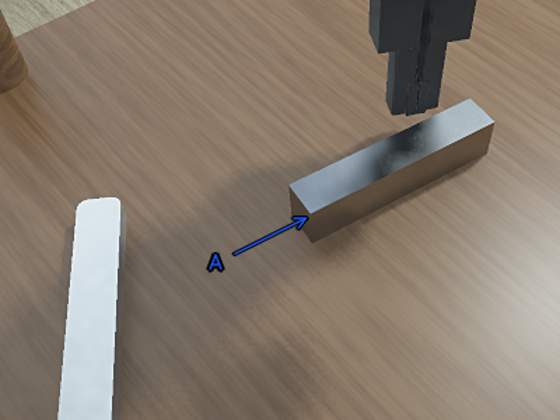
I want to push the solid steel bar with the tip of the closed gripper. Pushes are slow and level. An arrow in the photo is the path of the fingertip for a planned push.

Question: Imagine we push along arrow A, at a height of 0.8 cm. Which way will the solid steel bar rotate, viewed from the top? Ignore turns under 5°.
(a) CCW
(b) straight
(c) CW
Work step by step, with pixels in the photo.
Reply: The push goes from [234, 254] to [305, 218].
In the photo, it goes mostly right.
The center of mass is at [394, 168]. Projected to the push's height, it's at [393, 174].
The push's line passes through the center of mass.
Pushing right, through the center of mass, slides it with almost no turn.
Answer: b
